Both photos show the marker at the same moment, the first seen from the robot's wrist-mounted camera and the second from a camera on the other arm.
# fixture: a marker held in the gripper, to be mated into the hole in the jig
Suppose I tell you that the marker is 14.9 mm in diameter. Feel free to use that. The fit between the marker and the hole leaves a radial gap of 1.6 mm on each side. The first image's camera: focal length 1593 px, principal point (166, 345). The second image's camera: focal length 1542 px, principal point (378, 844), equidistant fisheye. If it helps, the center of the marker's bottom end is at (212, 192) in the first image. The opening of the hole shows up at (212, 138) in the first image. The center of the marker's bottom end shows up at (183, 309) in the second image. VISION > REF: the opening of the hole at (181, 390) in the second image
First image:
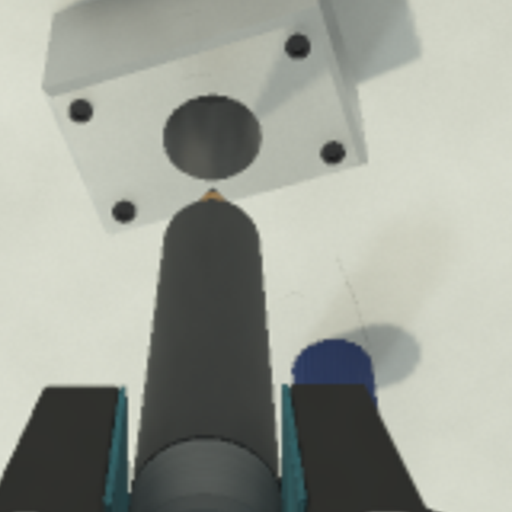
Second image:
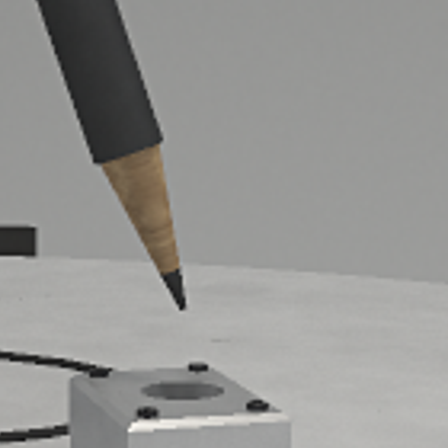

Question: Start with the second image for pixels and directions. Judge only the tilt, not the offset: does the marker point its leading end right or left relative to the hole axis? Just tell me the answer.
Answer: right
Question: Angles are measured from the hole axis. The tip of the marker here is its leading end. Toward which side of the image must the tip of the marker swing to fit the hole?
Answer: Left
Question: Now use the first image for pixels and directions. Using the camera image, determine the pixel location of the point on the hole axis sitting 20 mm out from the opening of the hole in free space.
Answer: (212, 199)
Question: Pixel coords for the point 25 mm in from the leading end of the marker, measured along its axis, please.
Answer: (212, 229)
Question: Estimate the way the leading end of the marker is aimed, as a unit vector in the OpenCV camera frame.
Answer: [0.03, -0.33, 0.94]
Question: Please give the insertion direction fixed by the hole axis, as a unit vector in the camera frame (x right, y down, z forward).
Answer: [0.02, -0.63, 0.78]
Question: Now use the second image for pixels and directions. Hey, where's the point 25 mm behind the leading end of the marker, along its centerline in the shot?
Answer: (144, 197)
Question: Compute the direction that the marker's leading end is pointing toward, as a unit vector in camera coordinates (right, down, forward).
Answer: [0.28, 0.82, 0.50]
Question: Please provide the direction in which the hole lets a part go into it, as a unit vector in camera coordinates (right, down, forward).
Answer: [-0.05, 0.87, 0.49]
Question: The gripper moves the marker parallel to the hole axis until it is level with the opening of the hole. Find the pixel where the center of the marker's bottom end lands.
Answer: (181, 390)
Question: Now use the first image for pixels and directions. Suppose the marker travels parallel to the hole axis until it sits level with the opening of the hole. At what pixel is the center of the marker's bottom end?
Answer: (212, 138)
